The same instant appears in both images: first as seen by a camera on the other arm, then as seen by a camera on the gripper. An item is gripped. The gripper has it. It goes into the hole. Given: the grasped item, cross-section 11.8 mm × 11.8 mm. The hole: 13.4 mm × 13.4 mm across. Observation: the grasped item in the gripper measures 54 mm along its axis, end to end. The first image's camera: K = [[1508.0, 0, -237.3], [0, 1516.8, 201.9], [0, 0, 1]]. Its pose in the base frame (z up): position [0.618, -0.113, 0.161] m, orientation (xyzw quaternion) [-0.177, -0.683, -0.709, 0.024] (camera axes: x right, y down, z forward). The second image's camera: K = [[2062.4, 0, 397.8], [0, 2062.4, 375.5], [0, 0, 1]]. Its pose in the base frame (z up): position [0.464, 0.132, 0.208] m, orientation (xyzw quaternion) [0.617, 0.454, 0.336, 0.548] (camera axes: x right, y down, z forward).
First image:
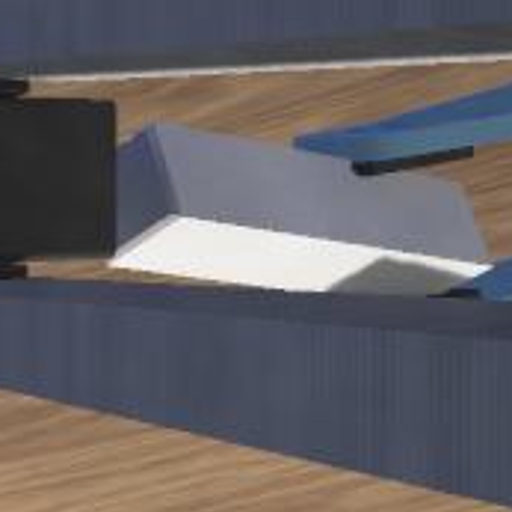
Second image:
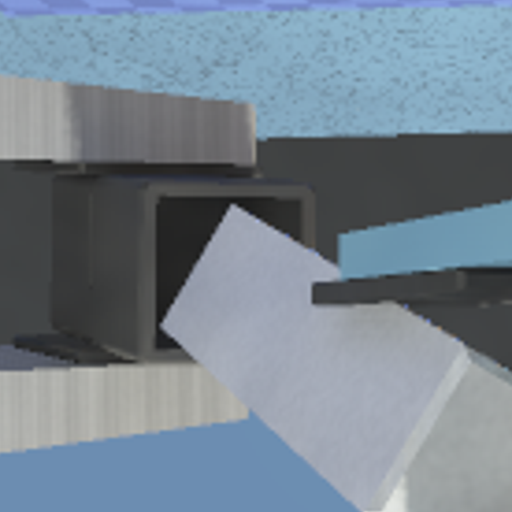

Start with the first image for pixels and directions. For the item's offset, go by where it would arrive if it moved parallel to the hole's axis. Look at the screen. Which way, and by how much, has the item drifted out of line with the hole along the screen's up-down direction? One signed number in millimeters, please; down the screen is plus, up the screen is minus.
+1.4 mm
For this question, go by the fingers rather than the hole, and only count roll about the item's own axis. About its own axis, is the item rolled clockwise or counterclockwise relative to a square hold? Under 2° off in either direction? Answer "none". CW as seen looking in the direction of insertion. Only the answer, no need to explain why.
clockwise
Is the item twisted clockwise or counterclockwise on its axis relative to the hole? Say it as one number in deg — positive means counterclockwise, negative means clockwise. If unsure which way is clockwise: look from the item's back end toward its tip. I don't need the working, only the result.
-28
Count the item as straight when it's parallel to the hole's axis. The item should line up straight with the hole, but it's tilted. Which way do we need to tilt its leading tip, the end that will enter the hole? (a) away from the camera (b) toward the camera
b
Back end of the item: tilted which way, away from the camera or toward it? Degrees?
Toward the camera, 3°
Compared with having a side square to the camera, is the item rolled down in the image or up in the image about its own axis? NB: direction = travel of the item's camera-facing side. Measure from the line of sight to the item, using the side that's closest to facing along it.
up
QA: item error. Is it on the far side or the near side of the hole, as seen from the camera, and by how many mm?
Near side, 0.8 mm
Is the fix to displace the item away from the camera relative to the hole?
Yes
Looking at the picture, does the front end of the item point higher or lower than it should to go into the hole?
higher
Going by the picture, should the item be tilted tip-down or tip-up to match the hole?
tip-down
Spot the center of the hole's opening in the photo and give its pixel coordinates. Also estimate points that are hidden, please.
[63, 179]
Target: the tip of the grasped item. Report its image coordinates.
[126, 193]
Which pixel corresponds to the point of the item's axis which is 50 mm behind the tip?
[421, 242]
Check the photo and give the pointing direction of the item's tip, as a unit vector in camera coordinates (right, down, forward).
[-0.86, -0.12, -0.49]
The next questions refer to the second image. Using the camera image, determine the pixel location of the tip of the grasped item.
[252, 296]
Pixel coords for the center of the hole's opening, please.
[229, 273]
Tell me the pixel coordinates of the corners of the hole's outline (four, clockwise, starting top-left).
[156, 195], [302, 198], [299, 347], [154, 349]
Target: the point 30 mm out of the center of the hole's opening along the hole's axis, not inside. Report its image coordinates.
[355, 299]
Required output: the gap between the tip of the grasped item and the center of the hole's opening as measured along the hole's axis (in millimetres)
8.6 mm
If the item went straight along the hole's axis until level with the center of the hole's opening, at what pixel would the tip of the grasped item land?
[220, 289]
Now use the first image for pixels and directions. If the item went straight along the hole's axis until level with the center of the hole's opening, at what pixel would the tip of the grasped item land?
[68, 193]
